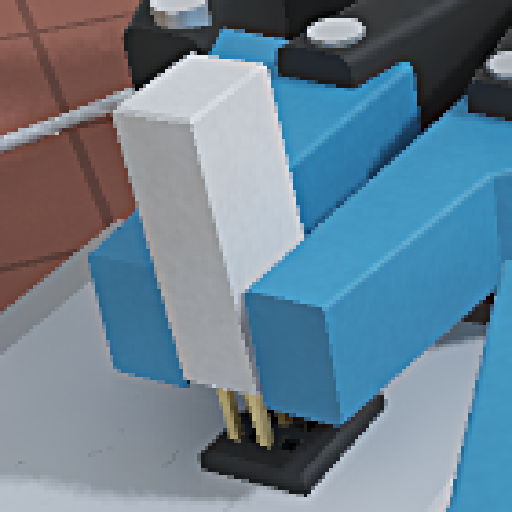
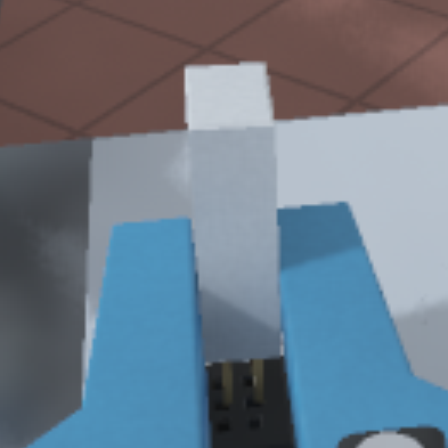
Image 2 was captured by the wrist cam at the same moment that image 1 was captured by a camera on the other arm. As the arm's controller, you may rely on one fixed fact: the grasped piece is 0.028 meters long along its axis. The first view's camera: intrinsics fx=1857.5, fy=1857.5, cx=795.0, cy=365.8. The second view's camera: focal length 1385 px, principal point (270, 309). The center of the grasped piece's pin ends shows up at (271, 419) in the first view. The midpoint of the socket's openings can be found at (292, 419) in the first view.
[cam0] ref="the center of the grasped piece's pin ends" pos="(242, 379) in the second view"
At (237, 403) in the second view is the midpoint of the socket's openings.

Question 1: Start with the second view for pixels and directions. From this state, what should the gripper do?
Tilt the grasped piece's rear end 2° to the left, pivoting on its leading end. Shift the grasped piece 0.6 mm to the left and 1.7 mm nearer to the camera. Then slide it straight in.
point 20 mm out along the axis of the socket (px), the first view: (248, 191)
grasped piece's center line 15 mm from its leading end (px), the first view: (229, 248)
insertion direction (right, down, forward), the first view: [-0.01, 0.80, 0.59]
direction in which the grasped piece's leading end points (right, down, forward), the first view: [0.03, 0.81, 0.59]
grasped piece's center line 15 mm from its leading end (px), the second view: (235, 235)
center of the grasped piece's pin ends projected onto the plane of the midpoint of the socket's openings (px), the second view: (243, 388)
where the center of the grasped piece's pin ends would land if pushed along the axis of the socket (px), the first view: (273, 431)
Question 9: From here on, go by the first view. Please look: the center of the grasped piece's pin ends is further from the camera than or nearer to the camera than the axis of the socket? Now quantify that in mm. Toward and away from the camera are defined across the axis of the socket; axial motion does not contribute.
nearer, 0.9 mm
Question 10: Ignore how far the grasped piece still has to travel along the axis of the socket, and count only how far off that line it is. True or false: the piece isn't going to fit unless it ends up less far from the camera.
False
